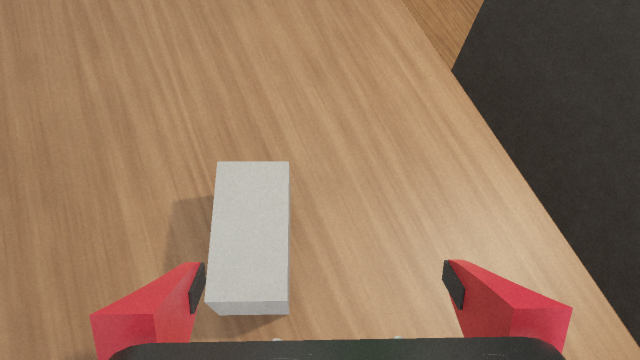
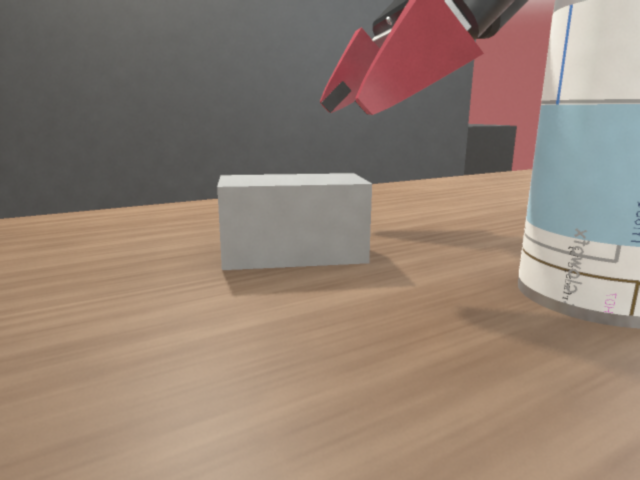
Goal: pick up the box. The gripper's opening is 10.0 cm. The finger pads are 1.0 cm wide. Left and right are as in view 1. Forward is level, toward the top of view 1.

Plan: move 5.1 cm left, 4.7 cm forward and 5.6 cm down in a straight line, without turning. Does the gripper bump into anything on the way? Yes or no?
No
